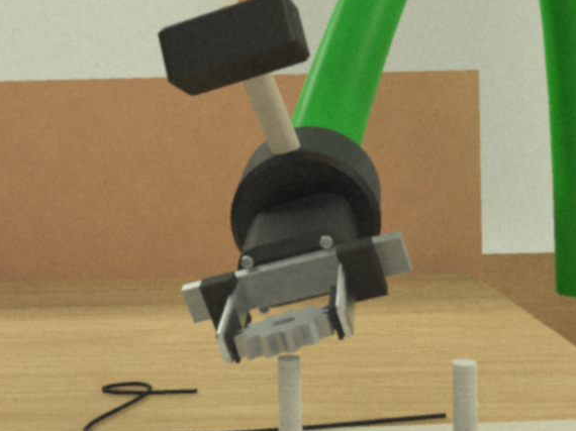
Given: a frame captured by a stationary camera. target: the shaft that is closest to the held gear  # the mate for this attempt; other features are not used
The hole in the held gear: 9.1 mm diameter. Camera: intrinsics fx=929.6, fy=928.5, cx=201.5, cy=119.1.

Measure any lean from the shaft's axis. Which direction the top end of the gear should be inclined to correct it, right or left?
It should be inclined to the right.
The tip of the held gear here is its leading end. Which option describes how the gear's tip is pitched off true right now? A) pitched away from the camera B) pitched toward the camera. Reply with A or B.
B
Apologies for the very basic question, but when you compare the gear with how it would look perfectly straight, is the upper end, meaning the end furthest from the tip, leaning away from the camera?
Yes
